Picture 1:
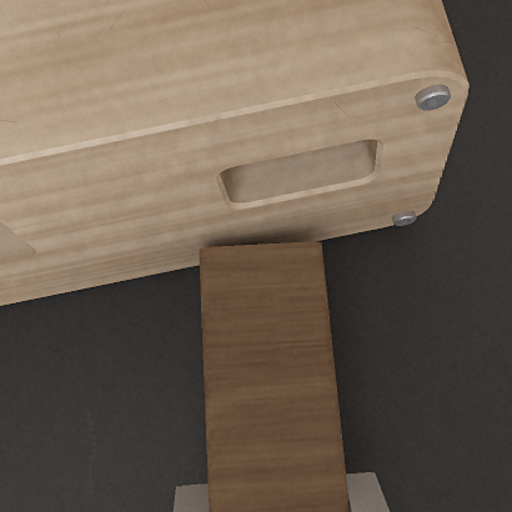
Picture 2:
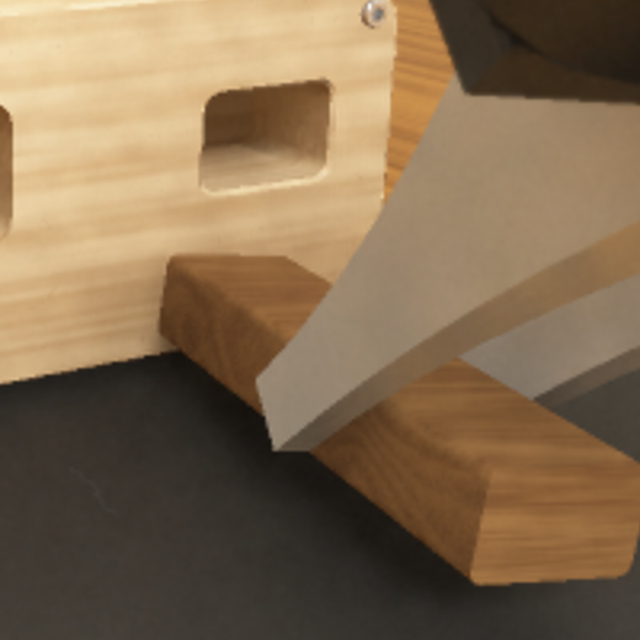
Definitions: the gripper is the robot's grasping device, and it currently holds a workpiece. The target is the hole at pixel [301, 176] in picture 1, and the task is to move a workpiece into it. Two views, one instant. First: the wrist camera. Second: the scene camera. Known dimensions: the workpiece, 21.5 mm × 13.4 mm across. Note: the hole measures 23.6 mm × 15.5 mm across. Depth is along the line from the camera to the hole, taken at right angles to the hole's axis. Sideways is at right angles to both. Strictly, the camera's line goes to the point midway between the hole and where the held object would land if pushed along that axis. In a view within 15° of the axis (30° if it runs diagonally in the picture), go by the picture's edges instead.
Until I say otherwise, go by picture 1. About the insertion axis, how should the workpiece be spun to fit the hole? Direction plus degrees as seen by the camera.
CCW 8°
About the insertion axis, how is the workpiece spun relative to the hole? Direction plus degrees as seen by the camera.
CW 8°
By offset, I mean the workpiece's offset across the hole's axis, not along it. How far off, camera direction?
23.5 mm too far from the camera.
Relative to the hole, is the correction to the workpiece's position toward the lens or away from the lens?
Toward the lens
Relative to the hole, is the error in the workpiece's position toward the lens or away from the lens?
Away from the lens
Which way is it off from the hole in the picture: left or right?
Left
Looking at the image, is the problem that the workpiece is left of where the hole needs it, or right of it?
It's left of it.
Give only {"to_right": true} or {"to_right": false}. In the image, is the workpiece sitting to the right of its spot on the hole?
{"to_right": false}
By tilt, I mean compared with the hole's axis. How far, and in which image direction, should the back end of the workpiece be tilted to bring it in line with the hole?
6° to the right
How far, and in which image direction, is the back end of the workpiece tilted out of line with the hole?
6° to the left
